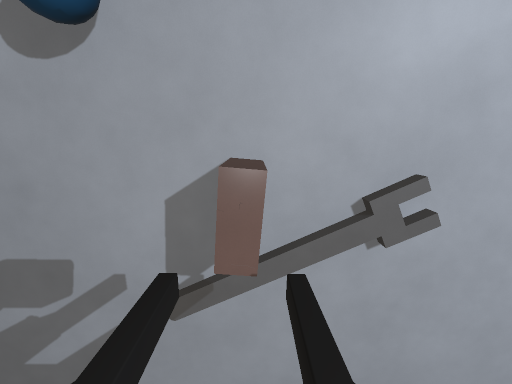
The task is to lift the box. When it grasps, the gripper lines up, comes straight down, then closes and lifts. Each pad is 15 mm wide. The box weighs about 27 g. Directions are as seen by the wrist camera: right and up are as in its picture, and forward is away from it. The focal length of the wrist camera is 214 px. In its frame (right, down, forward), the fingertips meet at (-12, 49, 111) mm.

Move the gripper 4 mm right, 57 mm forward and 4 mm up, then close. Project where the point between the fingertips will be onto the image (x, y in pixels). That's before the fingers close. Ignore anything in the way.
(245, 248)

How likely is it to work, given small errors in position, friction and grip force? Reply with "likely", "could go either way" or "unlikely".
likely
